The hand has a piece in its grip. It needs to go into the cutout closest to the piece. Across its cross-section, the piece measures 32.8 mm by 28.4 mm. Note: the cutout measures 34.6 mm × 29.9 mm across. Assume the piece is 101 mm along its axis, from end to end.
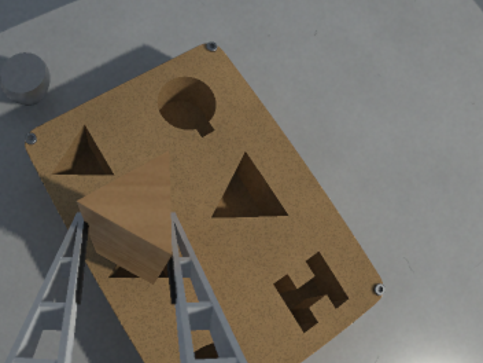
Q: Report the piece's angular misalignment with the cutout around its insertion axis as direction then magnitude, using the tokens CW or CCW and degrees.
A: CW 30
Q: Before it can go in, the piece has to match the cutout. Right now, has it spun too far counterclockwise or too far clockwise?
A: clockwise
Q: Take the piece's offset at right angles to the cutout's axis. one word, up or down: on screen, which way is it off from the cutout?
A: up
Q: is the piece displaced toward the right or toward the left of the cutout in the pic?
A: toward the left
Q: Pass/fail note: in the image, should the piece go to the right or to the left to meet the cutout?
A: To the right
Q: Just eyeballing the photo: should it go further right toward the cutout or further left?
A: It should go further right.
